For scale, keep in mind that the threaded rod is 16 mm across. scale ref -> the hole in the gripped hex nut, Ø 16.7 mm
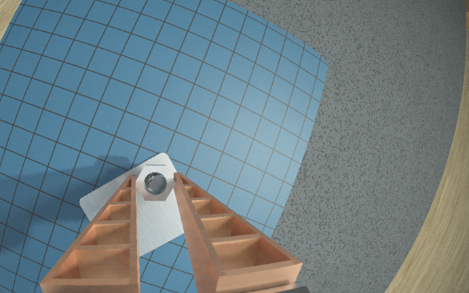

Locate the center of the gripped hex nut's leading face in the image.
(155, 181)
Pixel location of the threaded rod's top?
(160, 185)
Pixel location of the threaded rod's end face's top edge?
(160, 175)
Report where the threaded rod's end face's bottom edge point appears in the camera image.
(160, 194)
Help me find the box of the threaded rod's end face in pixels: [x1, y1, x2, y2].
[150, 176, 169, 194]
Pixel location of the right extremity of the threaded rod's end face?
(169, 185)
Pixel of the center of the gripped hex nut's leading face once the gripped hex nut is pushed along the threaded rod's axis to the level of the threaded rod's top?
(155, 180)
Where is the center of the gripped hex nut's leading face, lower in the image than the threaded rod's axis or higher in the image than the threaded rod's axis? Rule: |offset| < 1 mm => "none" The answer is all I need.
higher
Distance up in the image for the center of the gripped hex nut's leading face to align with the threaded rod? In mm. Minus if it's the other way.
-3.4
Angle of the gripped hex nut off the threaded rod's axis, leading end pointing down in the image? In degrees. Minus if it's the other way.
-0.8
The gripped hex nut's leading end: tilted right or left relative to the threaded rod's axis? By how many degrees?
right, 4.5°
